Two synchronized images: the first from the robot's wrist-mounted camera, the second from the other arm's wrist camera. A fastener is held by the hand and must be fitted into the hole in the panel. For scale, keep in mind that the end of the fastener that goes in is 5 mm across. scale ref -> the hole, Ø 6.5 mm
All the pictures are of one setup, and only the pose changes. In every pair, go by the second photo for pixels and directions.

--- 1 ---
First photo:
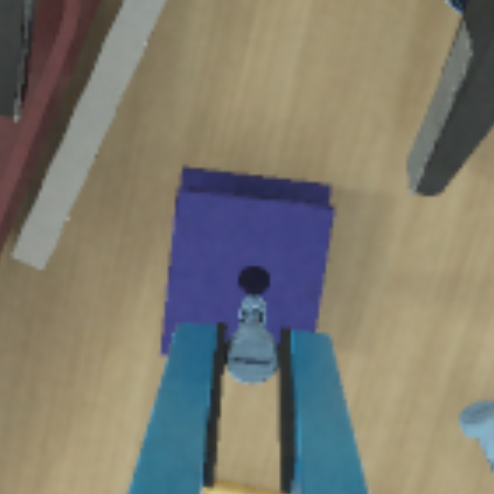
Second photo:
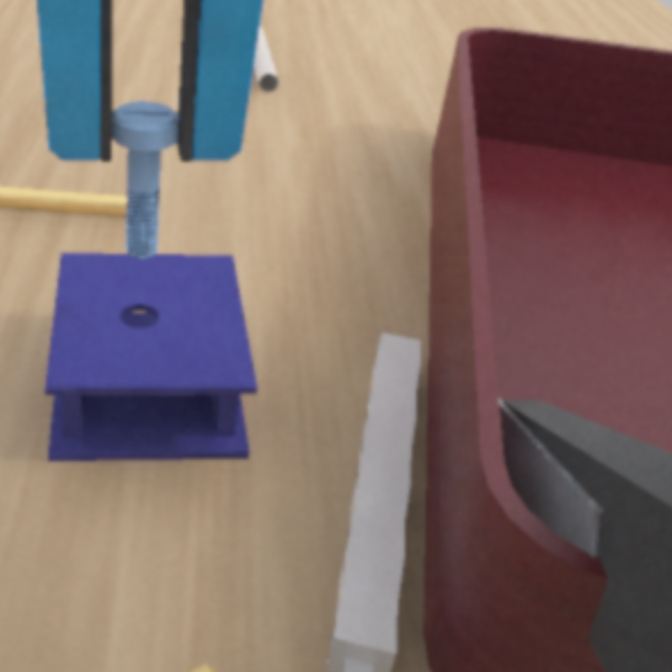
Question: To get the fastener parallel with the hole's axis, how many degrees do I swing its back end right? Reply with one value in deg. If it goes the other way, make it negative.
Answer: 0
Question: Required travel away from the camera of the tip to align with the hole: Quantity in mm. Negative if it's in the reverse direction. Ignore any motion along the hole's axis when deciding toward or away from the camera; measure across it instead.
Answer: 0.0
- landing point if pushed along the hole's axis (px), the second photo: [139, 316]
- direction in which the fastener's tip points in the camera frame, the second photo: [-0.08, 0.84, 0.54]

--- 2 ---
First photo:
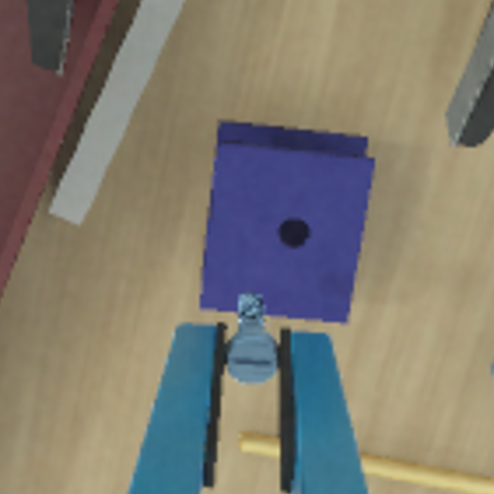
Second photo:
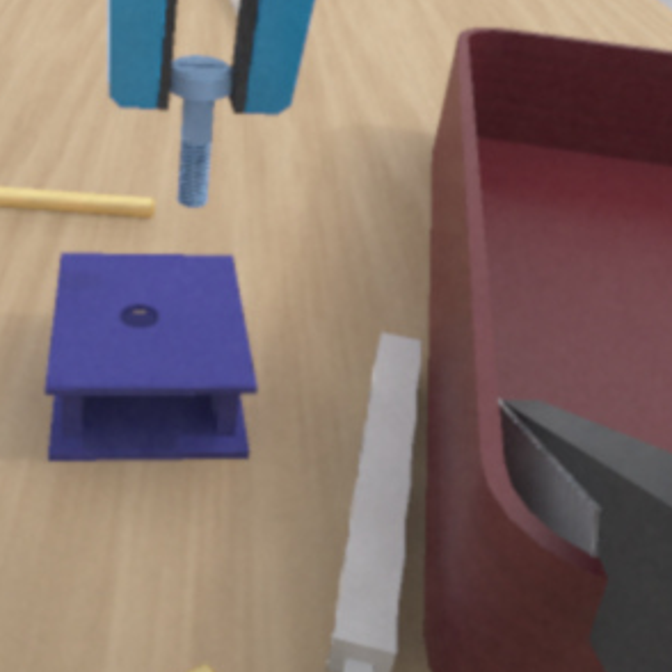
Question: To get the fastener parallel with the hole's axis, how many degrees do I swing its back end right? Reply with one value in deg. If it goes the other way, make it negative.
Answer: 0
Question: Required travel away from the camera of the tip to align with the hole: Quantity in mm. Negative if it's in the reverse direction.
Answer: -9.0
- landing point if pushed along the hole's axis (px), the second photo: [186, 286]
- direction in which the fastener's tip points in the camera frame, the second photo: [-0.08, 0.84, 0.54]

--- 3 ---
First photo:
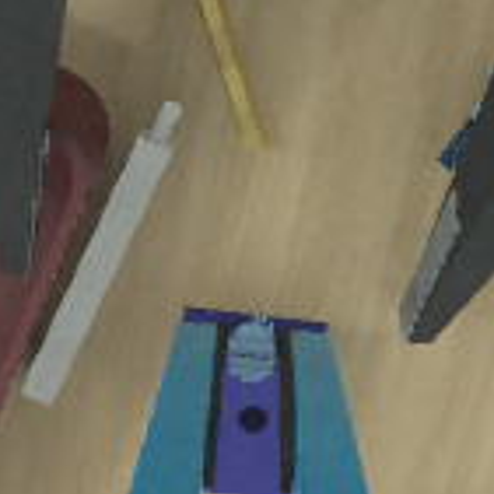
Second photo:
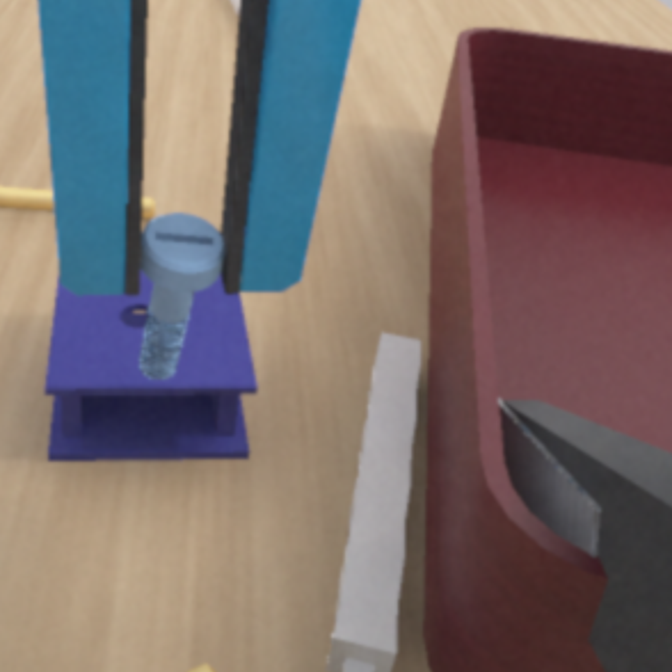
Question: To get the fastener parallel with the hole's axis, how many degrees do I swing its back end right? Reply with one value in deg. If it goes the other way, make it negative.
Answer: -6
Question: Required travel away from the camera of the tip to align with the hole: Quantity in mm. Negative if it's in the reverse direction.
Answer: 27.4
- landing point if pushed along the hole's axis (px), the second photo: [154, 436]
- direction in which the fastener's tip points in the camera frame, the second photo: [-0.19, 0.70, 0.69]

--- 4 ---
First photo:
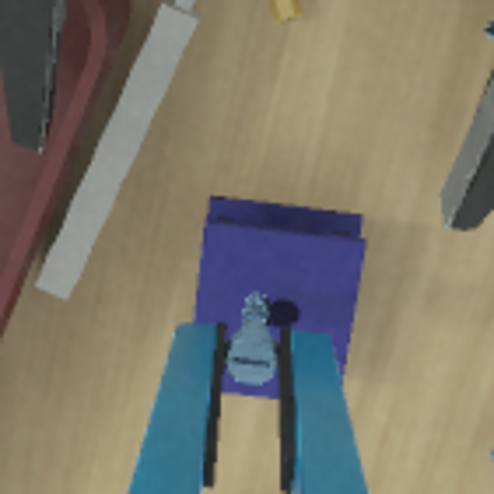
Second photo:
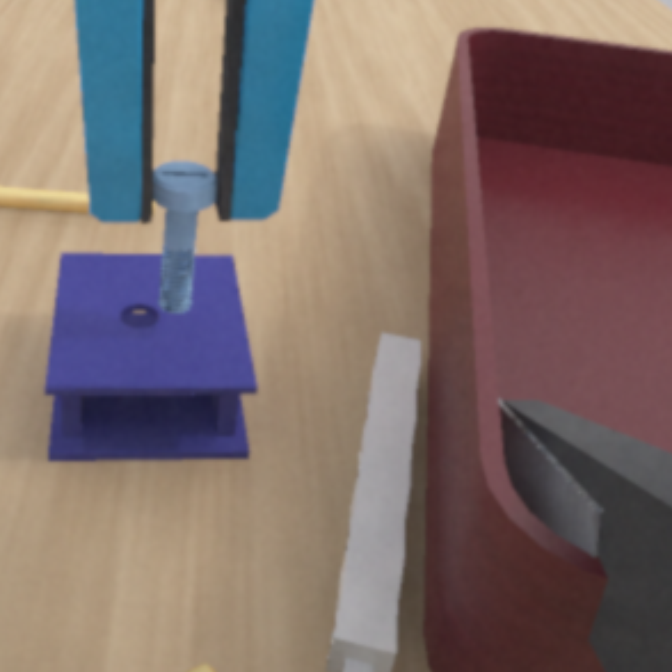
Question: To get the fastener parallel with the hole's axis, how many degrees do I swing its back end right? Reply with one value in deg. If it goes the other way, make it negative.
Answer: -1
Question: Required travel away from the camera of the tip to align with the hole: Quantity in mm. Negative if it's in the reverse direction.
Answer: 3.6
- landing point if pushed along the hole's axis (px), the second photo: [173, 330]
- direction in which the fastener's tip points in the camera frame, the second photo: [-0.09, 0.85, 0.52]
